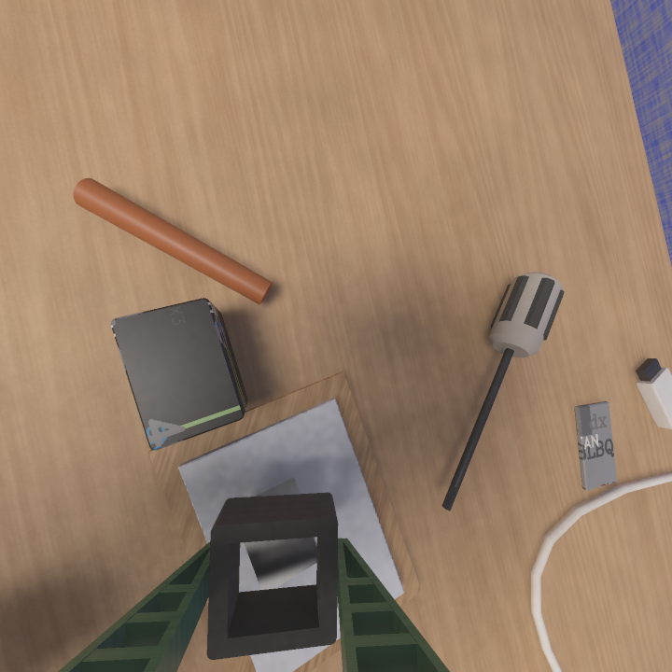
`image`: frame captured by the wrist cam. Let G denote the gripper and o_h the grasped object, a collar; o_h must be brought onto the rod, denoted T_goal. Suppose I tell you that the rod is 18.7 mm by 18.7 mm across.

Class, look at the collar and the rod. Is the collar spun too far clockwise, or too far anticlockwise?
clockwise
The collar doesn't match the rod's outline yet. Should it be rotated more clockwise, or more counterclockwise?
It should be rotated more counterclockwise.
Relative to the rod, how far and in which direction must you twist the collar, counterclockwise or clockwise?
Twist it 21° counterclockwise.
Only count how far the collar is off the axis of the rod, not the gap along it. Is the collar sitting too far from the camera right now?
No
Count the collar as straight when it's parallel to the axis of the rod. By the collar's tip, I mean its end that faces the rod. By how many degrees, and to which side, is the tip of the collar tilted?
8° to the right
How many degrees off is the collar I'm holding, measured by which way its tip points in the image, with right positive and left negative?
8°
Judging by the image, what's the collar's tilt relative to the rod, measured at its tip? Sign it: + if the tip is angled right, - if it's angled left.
8°
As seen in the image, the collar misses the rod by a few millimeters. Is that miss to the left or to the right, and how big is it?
To the left, 1.1 mm
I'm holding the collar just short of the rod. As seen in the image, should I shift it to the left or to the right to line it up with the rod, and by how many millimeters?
To the right, 1.1 mm
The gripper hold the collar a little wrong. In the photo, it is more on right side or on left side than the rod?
Left side
